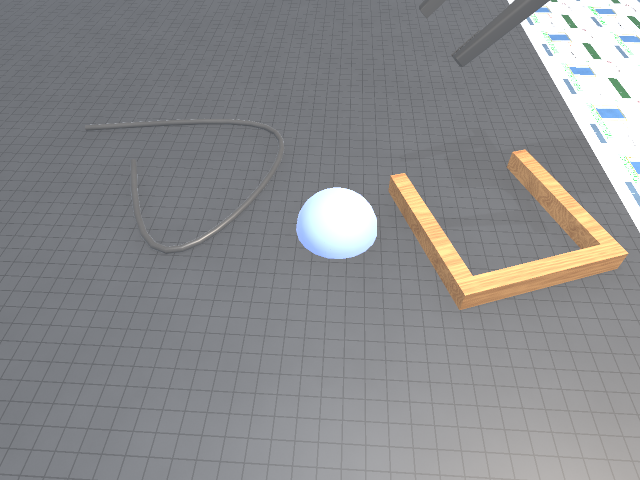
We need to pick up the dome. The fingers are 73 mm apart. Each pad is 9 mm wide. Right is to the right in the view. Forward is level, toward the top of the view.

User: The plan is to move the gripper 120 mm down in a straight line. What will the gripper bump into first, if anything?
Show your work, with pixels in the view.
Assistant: Path of the gripper's tip: (437, 35) to (413, 169)
Height above the table: 159 mm to 39 mm
Nothing is in the way.
Answer: Nothing
